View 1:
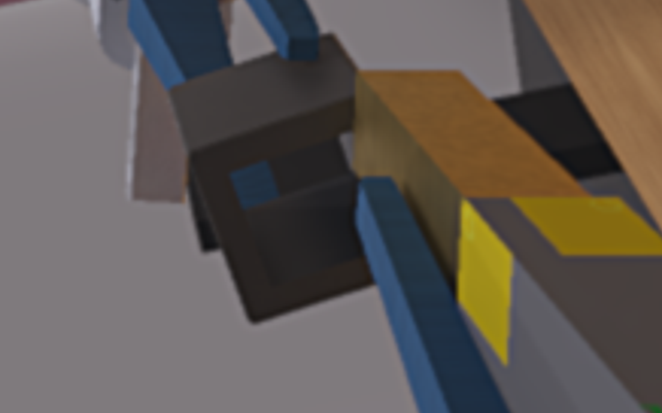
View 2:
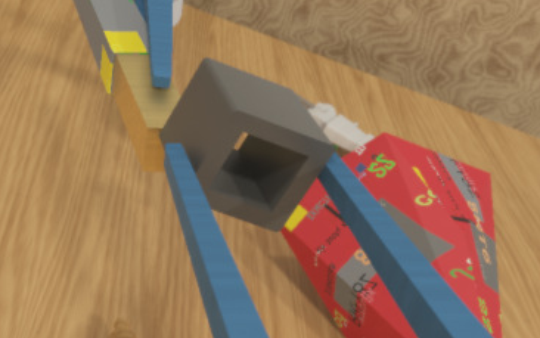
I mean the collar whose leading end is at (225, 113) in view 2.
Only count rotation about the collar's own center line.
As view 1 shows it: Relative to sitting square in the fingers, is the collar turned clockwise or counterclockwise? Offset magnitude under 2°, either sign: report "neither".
Counterclockwise
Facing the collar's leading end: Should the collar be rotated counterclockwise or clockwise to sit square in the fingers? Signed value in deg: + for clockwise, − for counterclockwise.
+23
